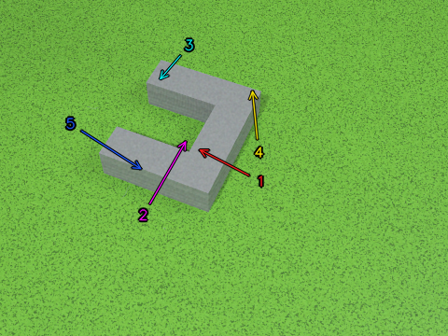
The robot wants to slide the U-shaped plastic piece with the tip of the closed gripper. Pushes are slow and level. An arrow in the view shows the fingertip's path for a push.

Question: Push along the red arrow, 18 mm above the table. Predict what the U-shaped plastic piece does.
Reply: It slides, and turns clockwise by about 15° (seen from above).
